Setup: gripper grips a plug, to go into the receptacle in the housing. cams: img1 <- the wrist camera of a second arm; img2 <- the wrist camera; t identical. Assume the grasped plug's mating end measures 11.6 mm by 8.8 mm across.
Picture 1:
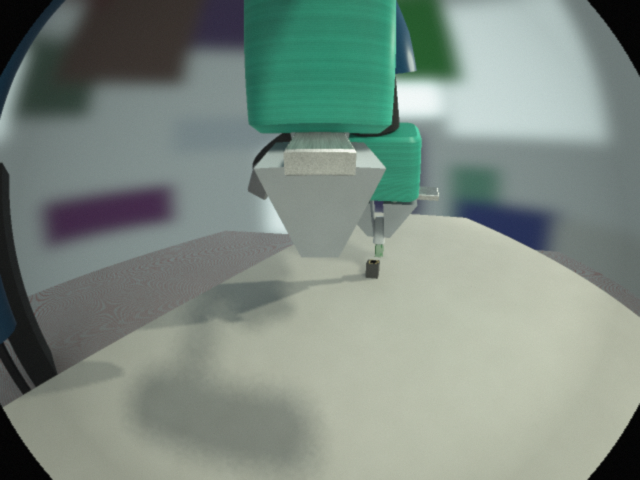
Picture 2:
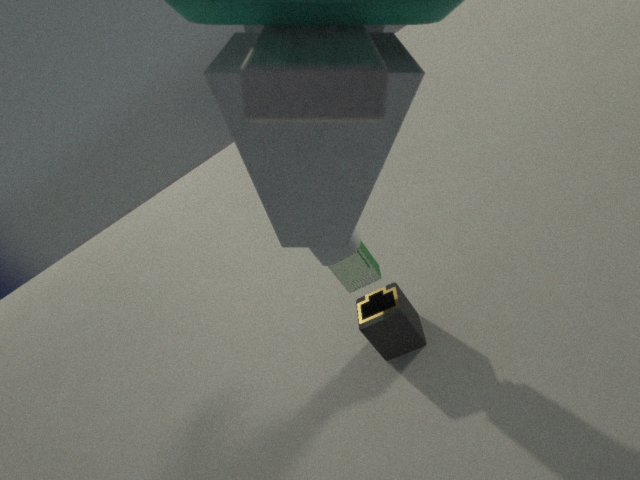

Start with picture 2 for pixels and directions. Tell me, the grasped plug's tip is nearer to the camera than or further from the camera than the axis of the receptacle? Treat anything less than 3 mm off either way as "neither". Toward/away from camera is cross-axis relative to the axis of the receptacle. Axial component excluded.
further

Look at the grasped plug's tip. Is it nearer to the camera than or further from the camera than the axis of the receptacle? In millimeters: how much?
further, 5 mm

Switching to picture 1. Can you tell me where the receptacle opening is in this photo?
(373, 261)

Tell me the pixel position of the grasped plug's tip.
(378, 255)

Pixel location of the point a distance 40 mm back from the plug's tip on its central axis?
(379, 221)

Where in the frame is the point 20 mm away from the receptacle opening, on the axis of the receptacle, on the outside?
(374, 244)

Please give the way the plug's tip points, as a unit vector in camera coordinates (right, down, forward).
[0.01, 0.98, 0.22]

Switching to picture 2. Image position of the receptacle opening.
(377, 305)

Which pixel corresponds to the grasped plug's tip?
(364, 279)

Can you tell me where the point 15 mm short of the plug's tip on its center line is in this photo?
(340, 248)

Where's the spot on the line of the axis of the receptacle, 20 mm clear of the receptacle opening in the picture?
(346, 264)

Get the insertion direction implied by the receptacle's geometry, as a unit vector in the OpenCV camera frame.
[0.55, 0.67, 0.50]

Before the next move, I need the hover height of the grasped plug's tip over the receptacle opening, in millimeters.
7 mm

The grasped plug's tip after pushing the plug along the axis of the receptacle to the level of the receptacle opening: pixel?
(375, 294)

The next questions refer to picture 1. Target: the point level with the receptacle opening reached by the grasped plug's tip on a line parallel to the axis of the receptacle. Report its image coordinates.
(377, 262)

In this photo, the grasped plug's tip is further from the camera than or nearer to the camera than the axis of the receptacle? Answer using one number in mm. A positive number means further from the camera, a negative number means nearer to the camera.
-1
